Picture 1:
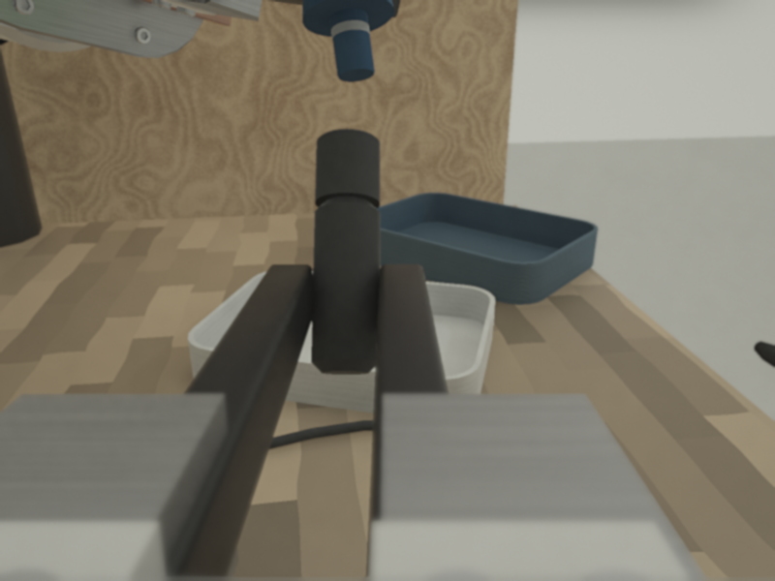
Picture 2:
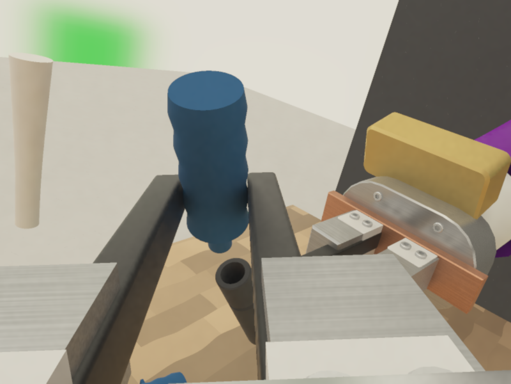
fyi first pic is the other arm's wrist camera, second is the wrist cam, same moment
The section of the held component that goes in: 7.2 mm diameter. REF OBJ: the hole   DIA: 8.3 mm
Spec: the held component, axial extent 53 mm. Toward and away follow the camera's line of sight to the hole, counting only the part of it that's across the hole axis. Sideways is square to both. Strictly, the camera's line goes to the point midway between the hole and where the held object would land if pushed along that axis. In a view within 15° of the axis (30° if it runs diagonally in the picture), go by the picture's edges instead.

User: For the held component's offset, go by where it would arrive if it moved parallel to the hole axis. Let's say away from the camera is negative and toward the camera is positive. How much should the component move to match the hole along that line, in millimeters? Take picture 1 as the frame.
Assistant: -1.0 mm
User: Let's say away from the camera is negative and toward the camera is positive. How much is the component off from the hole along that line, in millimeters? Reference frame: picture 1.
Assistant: +1.0 mm
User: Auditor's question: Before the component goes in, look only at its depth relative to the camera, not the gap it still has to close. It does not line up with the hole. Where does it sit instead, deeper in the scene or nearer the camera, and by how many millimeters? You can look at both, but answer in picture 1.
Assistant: Nearer the camera, 1.0 mm
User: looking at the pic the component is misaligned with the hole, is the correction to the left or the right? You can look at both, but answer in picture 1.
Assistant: to the left
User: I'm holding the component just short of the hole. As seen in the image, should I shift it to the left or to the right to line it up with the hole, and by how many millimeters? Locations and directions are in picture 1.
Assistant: To the left, 1.4 mm
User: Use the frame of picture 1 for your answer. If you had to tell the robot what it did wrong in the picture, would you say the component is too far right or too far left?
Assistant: I'd say it's too far right.
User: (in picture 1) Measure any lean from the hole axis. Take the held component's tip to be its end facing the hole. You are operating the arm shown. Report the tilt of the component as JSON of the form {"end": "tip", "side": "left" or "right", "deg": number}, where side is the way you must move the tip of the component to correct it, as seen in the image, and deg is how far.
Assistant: {"end": "tip", "side": "left", "deg": 8}
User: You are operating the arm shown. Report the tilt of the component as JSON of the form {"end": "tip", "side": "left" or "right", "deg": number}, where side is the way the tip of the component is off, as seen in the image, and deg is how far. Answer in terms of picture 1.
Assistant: {"end": "tip", "side": "right", "deg": 8}
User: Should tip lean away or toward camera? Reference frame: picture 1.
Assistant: toward
